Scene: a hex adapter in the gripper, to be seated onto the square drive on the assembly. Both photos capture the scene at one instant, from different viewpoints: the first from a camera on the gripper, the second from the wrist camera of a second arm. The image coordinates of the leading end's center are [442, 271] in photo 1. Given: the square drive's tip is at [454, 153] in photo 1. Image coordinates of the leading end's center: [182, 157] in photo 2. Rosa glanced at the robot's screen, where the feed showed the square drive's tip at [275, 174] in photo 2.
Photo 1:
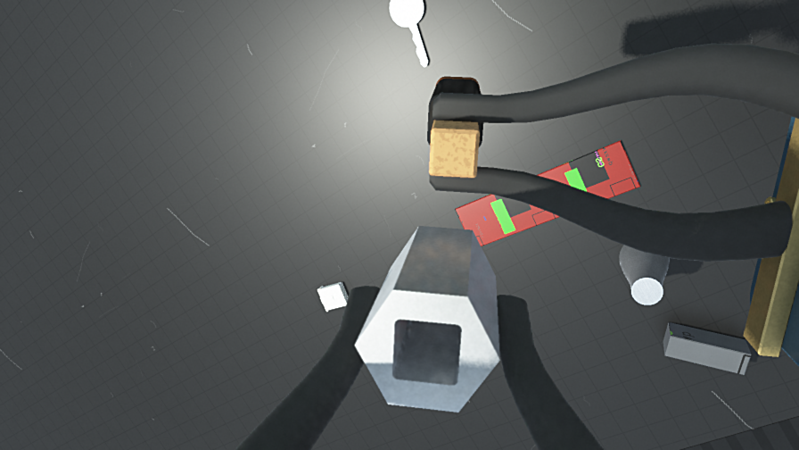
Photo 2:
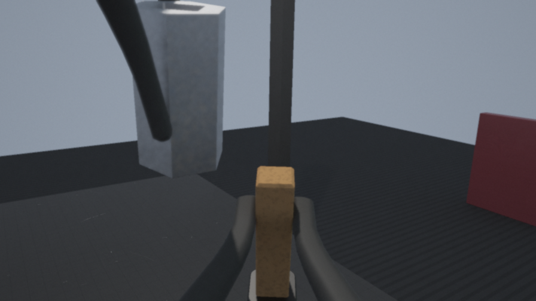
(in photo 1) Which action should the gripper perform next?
Swing the hex adapter's rear end 2° to the right and 3° away from the viewer, pivoting on its leading end. Shift the hex adapter 1.0 mm to the right and 31.4 mm toward the viewer. Then push it straight on.
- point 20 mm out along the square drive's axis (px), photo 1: [453, 171]
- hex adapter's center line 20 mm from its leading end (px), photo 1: [437, 298]
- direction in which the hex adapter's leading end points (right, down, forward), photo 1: [0.14, -0.26, 0.96]
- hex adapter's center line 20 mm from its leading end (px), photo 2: [181, 101]
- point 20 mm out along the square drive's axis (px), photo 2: [277, 120]
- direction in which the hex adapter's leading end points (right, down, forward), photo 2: [-0.07, 0.89, 0.44]
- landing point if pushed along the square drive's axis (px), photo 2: [183, 170]
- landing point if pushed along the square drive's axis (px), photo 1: [443, 264]
